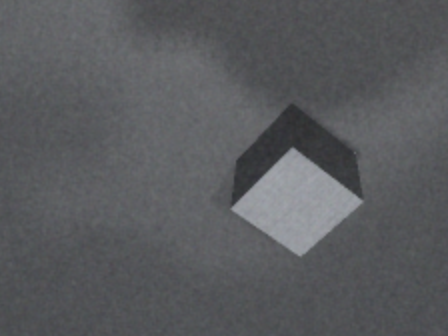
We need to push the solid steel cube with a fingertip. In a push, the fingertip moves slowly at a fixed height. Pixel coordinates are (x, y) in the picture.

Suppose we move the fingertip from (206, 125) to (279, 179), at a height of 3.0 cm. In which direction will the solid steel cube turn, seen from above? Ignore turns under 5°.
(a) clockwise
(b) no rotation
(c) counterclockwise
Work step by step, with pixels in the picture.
In the picture, it goes mostly right.
The center of mass is at (296, 179). Projected to the push's height, it's at (296, 193).
The push's line passes through the center of mass.
Pushing right, through the center of mass, slides it with almost no turn.
Answer: b
